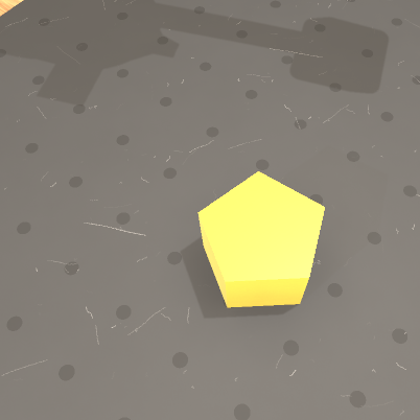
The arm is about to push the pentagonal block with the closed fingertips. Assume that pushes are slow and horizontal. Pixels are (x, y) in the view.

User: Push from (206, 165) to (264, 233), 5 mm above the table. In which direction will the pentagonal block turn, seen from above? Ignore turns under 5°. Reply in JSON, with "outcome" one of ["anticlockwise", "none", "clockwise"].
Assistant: {"outcome": "clockwise"}
